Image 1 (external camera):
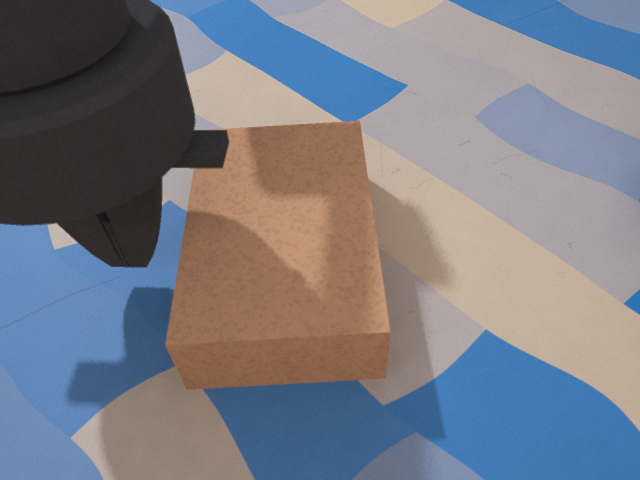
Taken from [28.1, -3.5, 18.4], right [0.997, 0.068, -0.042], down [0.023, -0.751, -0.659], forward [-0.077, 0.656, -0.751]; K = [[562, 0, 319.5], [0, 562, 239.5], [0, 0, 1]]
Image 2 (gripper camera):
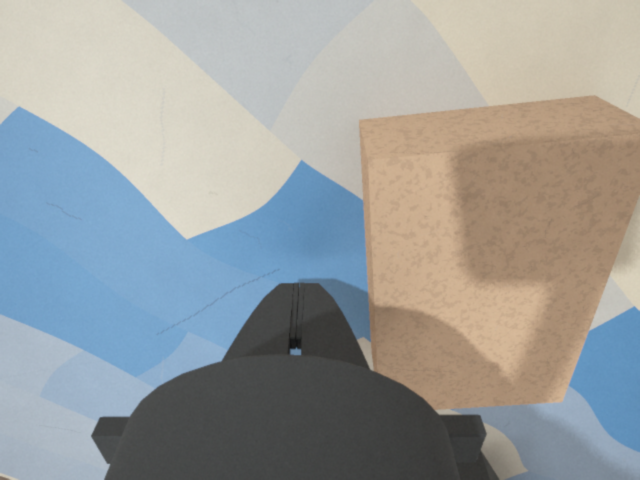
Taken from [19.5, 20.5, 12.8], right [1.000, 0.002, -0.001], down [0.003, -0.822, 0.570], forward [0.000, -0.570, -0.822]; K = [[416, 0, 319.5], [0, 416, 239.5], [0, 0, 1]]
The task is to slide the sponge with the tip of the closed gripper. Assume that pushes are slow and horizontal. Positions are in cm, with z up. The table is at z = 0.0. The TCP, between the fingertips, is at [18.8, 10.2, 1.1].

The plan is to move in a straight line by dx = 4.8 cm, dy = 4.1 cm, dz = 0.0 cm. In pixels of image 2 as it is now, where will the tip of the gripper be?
[446, 191]

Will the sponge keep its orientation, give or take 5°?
No
